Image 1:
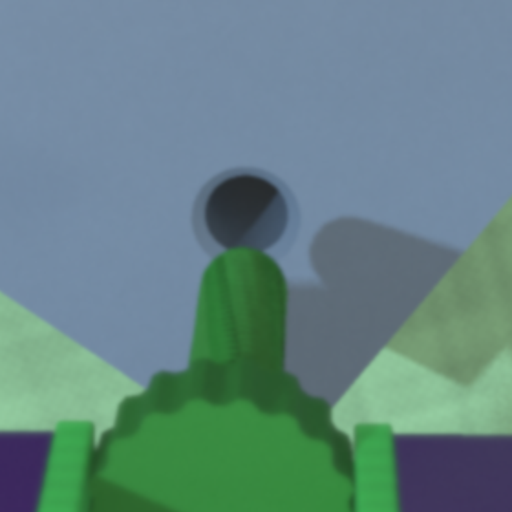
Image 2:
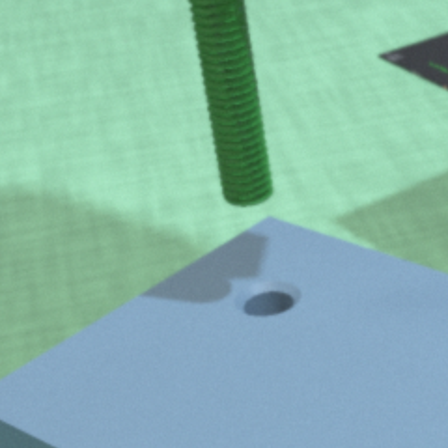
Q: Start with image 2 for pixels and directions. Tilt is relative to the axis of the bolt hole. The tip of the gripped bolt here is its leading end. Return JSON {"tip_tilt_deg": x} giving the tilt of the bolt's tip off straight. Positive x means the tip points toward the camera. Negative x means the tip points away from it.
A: {"tip_tilt_deg": -3}
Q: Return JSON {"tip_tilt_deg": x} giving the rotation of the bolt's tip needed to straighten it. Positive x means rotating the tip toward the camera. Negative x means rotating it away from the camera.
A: {"tip_tilt_deg": 3}
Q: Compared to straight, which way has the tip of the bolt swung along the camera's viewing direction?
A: Away from the camera
